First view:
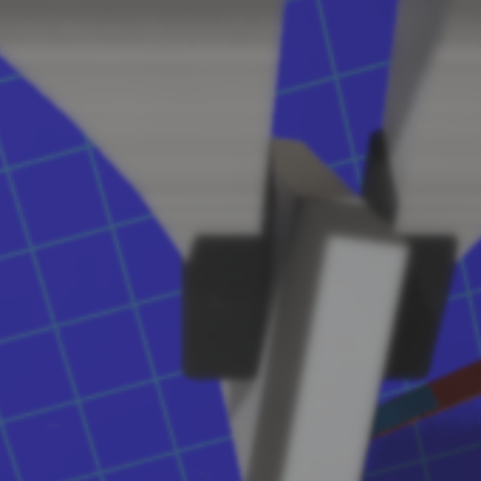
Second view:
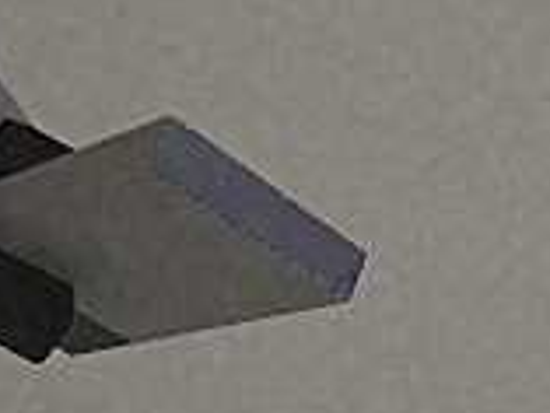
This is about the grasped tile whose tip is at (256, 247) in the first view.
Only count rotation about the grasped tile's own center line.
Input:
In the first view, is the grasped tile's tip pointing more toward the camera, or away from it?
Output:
Away
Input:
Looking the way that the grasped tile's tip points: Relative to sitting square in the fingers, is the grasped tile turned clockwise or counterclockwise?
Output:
Clockwise
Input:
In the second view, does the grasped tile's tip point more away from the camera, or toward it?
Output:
Toward
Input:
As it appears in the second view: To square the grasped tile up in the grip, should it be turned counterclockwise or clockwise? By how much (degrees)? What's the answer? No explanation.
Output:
Clockwise, 9 deg
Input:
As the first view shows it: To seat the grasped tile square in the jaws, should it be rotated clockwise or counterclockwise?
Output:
Counterclockwise
